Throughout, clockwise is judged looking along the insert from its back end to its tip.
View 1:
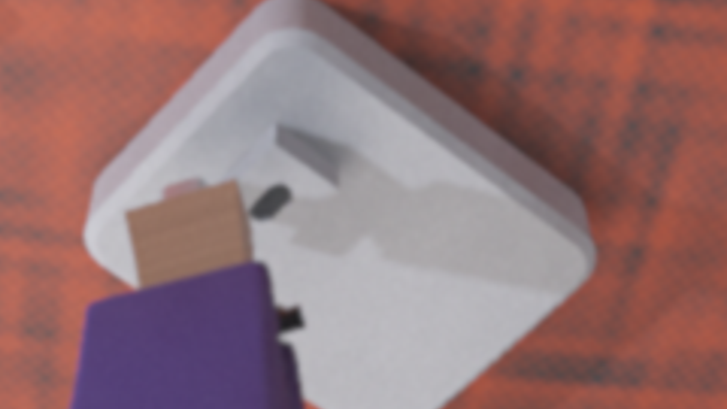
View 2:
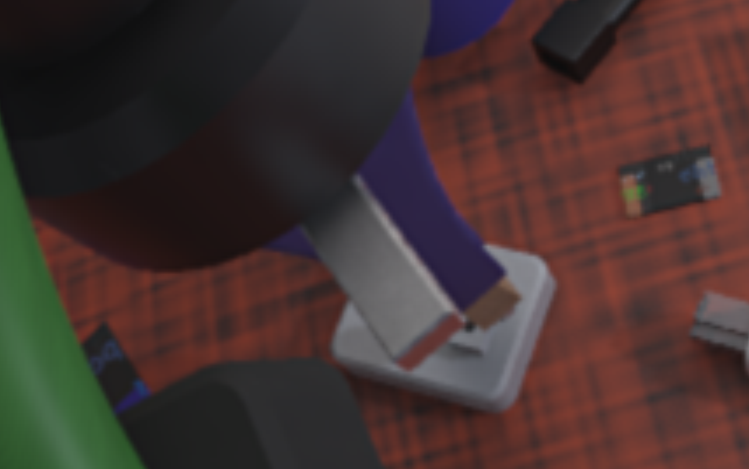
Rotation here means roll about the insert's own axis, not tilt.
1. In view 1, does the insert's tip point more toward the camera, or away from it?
away
